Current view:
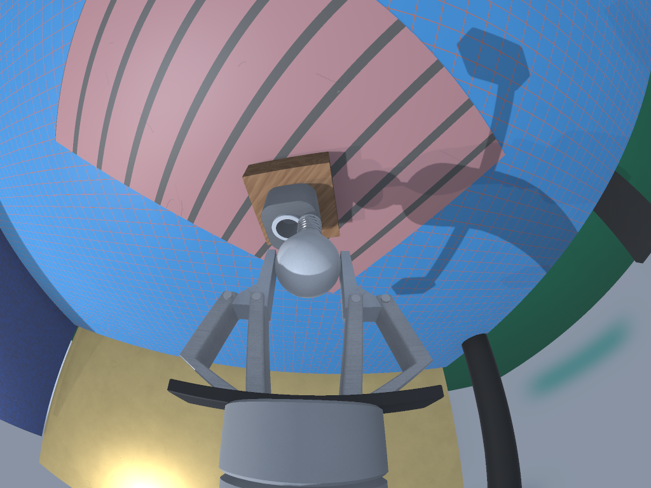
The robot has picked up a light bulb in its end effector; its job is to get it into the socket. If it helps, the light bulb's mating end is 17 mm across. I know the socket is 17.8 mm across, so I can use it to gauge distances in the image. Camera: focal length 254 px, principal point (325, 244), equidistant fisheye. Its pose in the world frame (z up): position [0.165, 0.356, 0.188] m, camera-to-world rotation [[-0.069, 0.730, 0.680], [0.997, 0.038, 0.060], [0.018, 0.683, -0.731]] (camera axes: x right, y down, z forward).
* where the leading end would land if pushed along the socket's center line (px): (309, 222)

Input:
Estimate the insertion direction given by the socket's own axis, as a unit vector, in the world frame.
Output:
[0.00, 0.00, -1.00]
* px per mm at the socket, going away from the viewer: 1.1

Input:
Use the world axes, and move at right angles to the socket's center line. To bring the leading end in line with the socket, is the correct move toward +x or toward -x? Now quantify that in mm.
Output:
+x, 6.3 mm
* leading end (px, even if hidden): (309, 223)
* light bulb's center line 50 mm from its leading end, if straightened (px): (307, 279)

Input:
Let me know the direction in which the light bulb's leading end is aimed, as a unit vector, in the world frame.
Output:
[-0.01, 0.00, -1.00]
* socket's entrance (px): (288, 229)
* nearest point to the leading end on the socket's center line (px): (288, 229)
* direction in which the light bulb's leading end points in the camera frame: [-0.02, -0.69, 0.73]
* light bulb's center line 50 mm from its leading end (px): (307, 279)
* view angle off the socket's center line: 40 deg

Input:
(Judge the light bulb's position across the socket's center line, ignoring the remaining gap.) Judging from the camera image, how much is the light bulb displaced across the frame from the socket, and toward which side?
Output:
14.8 mm toward the right
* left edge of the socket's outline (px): (275, 227)

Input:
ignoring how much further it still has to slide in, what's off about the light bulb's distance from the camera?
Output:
it's too close

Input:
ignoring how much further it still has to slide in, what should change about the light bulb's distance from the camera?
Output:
make it farther
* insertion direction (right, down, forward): [-0.02, -0.68, 0.73]
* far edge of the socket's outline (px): (287, 238)
